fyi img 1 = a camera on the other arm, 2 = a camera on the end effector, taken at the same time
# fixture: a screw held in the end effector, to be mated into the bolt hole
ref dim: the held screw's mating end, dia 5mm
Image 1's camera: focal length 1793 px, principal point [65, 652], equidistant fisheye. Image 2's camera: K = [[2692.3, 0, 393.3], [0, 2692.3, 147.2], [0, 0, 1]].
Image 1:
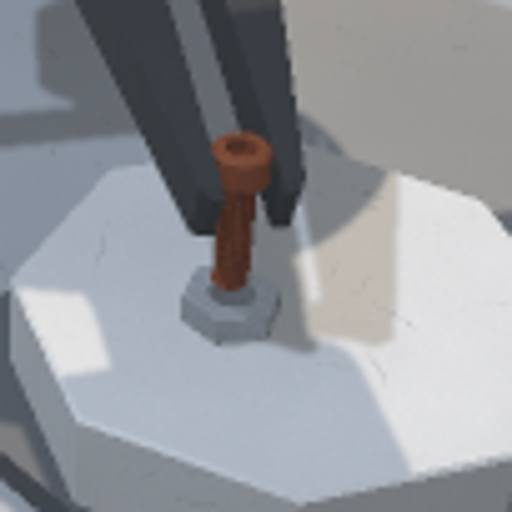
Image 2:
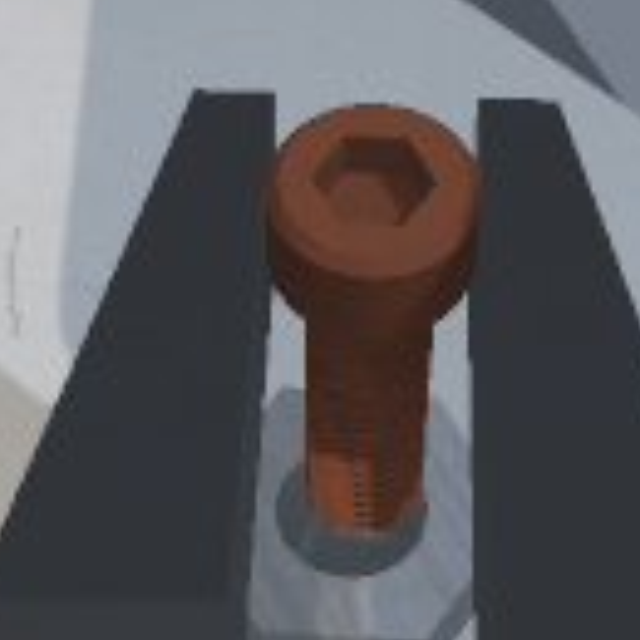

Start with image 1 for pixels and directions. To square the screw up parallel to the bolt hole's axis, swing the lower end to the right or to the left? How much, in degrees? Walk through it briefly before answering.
Lower end at [229, 280]
20 mm back along its center line: [241, 153]
If it were straight, that would be at [241, 153]
The difference has a component of 0.2 px to the left
At about 8.1 px/mm, that's 0.2 / 8.1 = 0.0 mm
Its top leans asin(0.0 / 20) = 0° that way
Answer: 0°
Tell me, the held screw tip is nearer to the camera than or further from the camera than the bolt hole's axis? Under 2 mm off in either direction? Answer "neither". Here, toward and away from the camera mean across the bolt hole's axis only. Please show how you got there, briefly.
Image 1: lower end at [229, 280], bolt hole at [232, 292]
Image 2: lower end at [364, 483], bolt hole at [351, 510]
Let g be the gap along the axis, d the offset away from image 1's camera, and s the offset to the right in image 1
s ≈ -0.5 mm
In image 1 it looks 1.5 mm out along the axis: 0.79 g + 0.61 d = 1.5
In image 2 it looks 1.1 mm out along the axis: 0.5 g - 0.81 d + 0.29 s = 1.1
Solving: g = 2.1 mm, d = -0.2 mm
Answer: neither
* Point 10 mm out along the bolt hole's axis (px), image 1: [238, 231]
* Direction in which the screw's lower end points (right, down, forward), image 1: [-0.01, 0.65, 0.76]
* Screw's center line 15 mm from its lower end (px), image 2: [370, 277]
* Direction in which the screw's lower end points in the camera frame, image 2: [-0.02, 0.61, 0.79]
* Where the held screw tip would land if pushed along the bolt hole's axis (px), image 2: [363, 508]
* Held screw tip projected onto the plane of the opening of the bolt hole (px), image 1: [228, 293]
